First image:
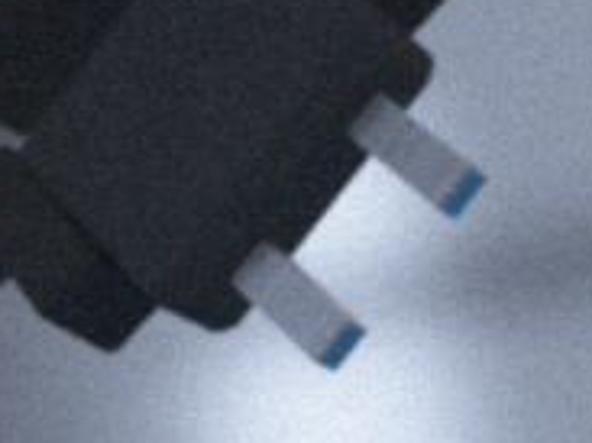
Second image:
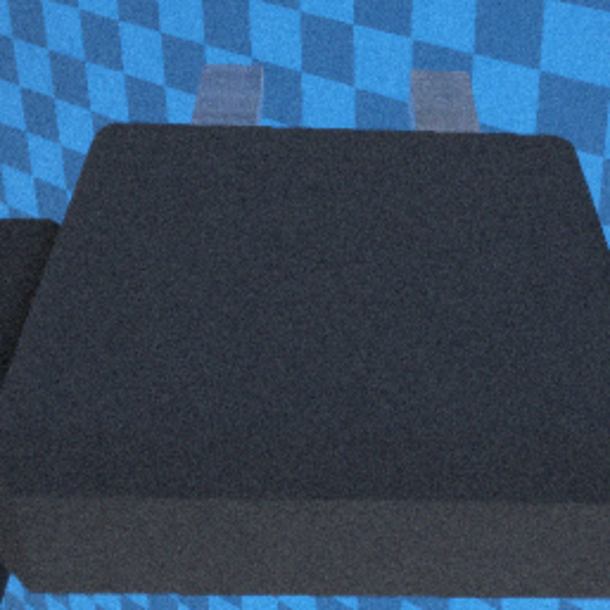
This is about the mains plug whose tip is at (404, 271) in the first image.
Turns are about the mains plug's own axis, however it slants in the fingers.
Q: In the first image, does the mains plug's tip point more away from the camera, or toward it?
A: toward

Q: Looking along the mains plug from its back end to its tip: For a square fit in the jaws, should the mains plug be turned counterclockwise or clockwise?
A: counterclockwise

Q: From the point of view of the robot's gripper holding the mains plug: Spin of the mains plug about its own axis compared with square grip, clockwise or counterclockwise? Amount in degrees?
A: clockwise, 4°

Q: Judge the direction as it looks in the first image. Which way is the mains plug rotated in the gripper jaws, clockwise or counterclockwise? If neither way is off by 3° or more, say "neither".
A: counterclockwise

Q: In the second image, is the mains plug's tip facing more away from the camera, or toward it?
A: away
